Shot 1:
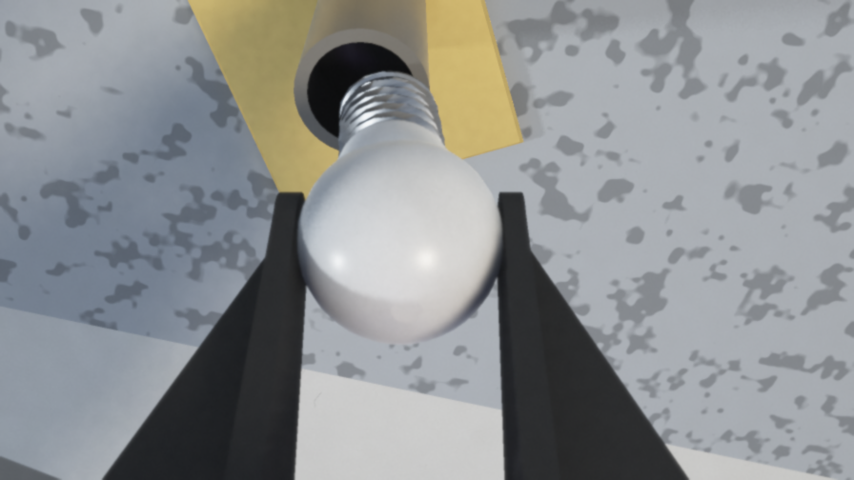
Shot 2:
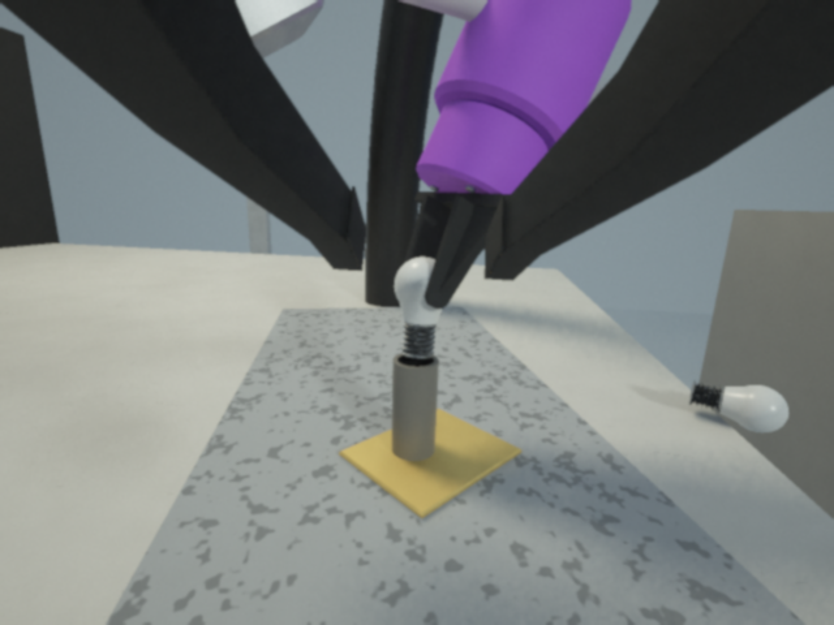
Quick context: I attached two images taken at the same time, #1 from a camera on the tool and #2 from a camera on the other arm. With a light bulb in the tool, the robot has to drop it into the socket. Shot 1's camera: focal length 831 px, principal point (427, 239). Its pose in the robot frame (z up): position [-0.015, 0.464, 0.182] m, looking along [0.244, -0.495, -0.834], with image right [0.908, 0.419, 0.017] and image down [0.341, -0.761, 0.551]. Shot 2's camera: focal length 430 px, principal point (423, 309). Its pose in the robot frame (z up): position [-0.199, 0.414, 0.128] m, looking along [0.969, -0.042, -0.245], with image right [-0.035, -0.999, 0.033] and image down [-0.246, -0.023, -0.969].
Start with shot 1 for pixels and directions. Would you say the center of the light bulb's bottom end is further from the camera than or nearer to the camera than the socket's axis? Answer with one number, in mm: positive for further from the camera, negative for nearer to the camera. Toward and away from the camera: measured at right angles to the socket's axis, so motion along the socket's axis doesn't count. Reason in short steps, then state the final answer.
Shot 1: leading end at (388, 113), socket at (362, 94)
Shot 2: leading end at (417, 354), socket at (415, 359)
Let g be the gap along the axis, d the offset away from shot 1's camera, and s the offset to the right in shot 1
s ≈ 4.7 mm
In shot 1 it looks 2.5 mm out along the axis: 0.4 g + 0.91 d - 0.04 s = 2.5
In shot 2 it looks 2.8 mm out along the axis: 0.93 g + 0.12 d + 0.33 s = 2.8
Solving: g = 1.0 mm, d = 2.5 mm
=> 2.5

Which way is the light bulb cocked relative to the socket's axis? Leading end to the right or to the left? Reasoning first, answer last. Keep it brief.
Leading end at (388, 113)
30 mm back along its center line: (398, 219)
If it were straight, that would be at (383, 205)
The difference has a component of 16.1 px to the right
At about 7.18 px/mm, that's 16.1 / 7.18 = 2.2 mm
Its back end leans asin(2.2 / 30) = 4° that way, so its leading end points to the left
=> left

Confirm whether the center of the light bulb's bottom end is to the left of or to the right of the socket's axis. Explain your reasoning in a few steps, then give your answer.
Leading end at (388, 113), socket at (362, 94)
Gap along the axis ≈ 0.9 mm
Pushed straight in, it lands at (388, 111)
Its miss has a component of 28.1 px to the right
Scale that way ≈ 5.95 px/mm
Offset = 28.1 / 5.95 = 4.7 mm
=> right

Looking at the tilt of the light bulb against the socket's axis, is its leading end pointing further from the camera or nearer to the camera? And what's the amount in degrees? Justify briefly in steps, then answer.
If it were straight, the light bulb would be seen about 25° from end-on
It's seen about 29° from end-on
Its back end leans 29 - 25 = 4° further from the camera, so its leading end points nearer to the camera
=> nearer, 4 deg
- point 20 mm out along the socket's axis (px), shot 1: (355, 149)
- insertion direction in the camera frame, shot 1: [-0.02, -0.55, 0.83]
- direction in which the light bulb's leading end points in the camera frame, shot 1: [-0.08, -0.61, 0.78]
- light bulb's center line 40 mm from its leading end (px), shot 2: (423, 275)
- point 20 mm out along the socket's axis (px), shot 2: (417, 320)
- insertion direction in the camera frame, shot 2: [-0.03, 0.97, 0.24]
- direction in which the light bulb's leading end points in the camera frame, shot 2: [-0.07, 0.99, 0.15]
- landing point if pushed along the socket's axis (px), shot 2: (417, 356)

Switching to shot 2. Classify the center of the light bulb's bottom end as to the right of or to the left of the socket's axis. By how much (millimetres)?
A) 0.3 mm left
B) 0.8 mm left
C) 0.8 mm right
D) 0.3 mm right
C

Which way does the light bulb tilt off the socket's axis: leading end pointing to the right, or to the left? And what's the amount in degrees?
left, 2 deg

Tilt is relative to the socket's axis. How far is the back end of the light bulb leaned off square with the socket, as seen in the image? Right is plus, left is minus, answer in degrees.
2°

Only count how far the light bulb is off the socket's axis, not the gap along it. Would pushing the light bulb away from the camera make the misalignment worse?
Yes

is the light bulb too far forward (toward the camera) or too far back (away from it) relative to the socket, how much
too far back, 5.3 mm
